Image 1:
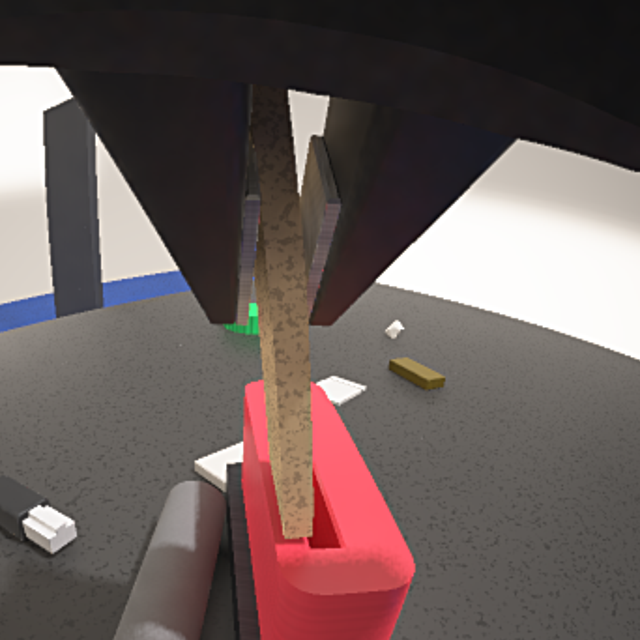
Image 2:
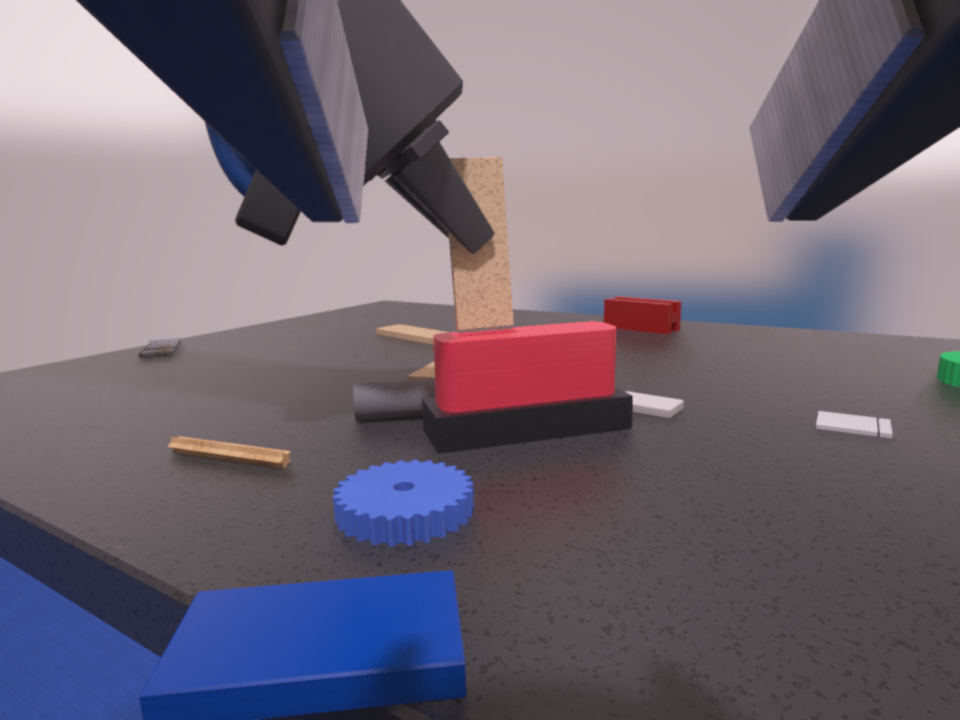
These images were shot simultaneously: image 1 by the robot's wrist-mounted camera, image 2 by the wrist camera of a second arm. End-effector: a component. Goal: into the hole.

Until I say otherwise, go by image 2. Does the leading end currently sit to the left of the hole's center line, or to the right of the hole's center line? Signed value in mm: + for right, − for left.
-1.3
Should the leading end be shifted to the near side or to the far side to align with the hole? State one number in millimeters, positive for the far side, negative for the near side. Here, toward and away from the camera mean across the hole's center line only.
-4.9
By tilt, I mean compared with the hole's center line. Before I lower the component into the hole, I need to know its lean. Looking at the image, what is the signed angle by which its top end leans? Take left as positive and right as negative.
3°
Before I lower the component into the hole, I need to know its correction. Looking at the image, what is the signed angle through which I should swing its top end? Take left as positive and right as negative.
-3°
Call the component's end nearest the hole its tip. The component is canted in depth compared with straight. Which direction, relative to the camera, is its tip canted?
Toward the camera
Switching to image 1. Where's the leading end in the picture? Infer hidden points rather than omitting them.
[288, 492]
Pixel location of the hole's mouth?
[311, 499]
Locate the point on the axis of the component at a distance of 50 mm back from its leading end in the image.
[272, 239]
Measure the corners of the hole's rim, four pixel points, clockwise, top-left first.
[287, 462], [312, 462], [341, 545], [310, 546]
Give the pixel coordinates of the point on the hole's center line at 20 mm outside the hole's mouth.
[322, 412]
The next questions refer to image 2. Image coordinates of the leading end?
[484, 327]
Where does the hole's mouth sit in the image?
[487, 333]
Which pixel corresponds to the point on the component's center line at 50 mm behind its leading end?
[477, 225]
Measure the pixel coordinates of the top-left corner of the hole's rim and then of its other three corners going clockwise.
[457, 334], [513, 329], [517, 331], [460, 336]
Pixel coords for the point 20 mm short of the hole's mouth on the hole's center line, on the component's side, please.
[486, 292]
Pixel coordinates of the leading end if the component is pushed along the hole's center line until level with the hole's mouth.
[485, 331]
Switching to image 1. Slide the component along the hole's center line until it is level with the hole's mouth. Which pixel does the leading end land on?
[287, 499]
